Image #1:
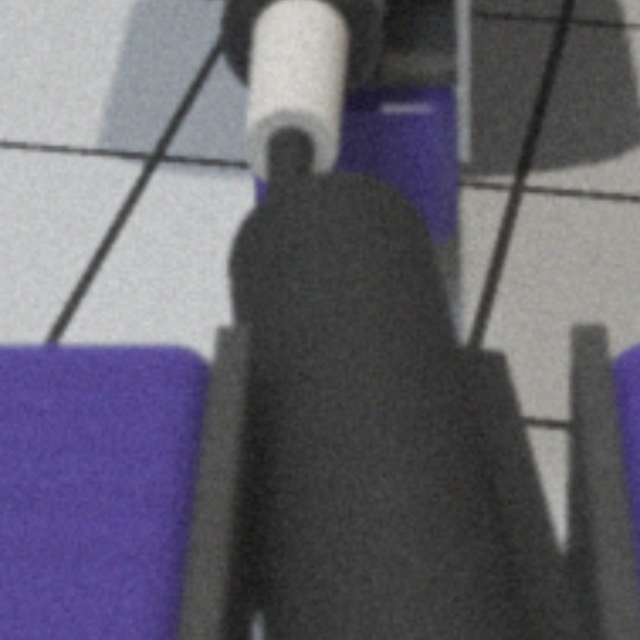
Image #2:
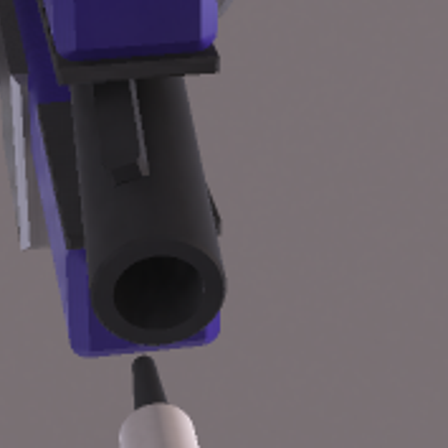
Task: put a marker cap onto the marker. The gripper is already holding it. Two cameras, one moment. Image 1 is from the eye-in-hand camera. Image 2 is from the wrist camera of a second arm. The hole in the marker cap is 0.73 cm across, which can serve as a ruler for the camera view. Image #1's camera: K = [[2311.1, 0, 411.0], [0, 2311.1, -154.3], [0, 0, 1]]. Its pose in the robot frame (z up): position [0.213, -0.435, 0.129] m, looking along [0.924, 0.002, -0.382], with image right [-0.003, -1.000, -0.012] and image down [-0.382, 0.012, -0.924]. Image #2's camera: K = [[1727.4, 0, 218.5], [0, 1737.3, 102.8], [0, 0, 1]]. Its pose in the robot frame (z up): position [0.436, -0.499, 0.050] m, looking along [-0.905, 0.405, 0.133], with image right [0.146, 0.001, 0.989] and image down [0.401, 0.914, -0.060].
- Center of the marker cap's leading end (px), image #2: (158, 293)

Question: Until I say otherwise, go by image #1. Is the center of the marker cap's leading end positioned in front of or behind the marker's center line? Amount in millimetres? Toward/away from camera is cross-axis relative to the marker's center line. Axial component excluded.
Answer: 2 mm in front

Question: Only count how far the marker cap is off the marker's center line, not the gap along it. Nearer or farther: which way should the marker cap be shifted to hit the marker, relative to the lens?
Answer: Farther
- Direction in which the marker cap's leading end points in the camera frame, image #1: [-0.12, -0.36, 0.93]
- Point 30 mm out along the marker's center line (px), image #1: (249, 602)
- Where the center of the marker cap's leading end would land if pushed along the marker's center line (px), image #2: (167, 331)
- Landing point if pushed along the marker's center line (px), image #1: (334, 202)
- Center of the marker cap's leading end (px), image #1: (331, 260)

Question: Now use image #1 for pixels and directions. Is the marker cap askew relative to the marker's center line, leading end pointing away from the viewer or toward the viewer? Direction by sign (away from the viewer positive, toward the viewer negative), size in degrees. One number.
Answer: +2

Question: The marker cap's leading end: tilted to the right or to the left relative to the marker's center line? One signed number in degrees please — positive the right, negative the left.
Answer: -7

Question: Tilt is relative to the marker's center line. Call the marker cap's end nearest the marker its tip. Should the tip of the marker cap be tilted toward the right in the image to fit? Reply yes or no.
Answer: yes
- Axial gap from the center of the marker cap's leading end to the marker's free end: 6 mm
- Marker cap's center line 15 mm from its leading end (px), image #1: (360, 428)
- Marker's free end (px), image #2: (143, 365)
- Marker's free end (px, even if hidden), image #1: (283, 232)
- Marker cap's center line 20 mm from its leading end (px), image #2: (138, 158)
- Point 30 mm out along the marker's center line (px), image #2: (110, 191)

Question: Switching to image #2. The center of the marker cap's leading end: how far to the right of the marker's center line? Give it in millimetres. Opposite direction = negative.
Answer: +2

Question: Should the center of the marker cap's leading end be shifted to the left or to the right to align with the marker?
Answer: Left

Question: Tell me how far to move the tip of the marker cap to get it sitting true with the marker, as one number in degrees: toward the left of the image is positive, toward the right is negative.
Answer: -2°
